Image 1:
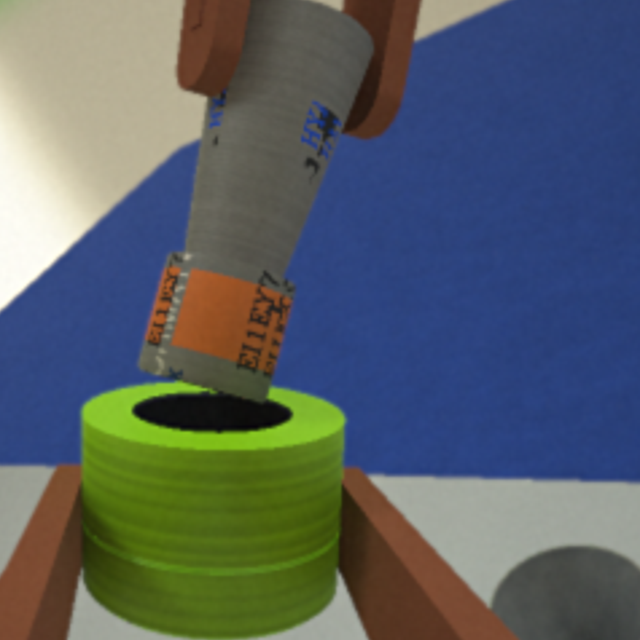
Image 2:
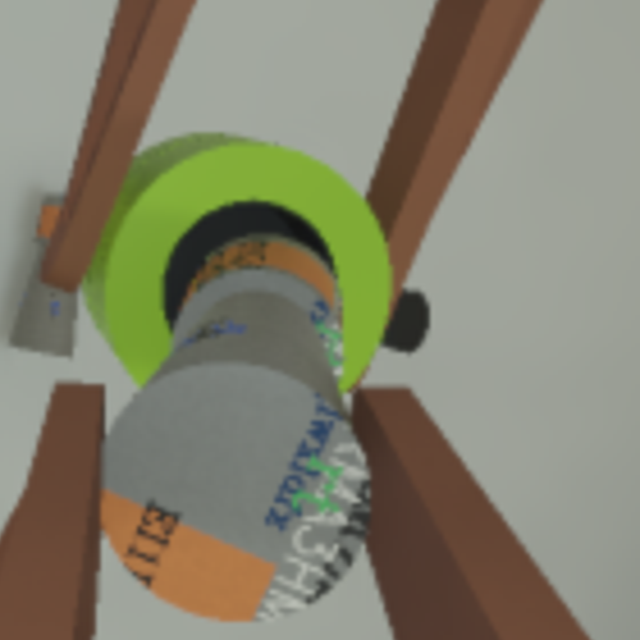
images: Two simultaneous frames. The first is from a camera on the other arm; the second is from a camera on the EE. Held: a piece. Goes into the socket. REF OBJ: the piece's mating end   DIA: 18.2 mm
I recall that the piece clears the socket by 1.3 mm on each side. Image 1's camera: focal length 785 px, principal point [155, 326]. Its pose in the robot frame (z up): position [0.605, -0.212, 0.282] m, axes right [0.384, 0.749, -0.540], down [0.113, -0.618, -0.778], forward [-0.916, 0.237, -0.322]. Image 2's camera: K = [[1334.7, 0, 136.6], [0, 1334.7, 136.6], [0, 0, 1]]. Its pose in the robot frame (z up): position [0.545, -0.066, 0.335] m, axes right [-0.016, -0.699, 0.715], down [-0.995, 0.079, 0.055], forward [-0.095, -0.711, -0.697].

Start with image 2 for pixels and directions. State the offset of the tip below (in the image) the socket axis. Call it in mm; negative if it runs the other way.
1.6
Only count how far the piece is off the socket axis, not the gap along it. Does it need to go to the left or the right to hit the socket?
left
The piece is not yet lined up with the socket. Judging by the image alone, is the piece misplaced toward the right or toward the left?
Toward the right
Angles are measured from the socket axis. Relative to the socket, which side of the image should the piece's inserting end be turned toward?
Left
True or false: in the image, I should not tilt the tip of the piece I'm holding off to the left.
False
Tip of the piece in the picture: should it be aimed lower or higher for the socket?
lower
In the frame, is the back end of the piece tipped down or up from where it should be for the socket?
down
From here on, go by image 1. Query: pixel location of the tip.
[200, 386]
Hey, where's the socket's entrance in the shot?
[211, 410]
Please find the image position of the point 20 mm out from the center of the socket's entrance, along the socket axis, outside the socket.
[214, 263]
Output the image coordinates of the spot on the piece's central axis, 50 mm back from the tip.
[292, 45]
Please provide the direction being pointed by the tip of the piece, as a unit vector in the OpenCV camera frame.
[-0.26, 0.96, -0.07]
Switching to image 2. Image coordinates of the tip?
[265, 307]
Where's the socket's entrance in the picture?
[250, 290]
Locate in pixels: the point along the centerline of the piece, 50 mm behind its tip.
[232, 488]
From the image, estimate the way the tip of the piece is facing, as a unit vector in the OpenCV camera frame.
[0.15, -0.17, 0.97]
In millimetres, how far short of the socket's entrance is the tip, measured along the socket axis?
3.0 mm
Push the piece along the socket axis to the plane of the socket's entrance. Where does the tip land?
[258, 303]
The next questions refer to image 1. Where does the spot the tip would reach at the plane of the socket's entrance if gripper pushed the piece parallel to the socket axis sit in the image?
[200, 408]
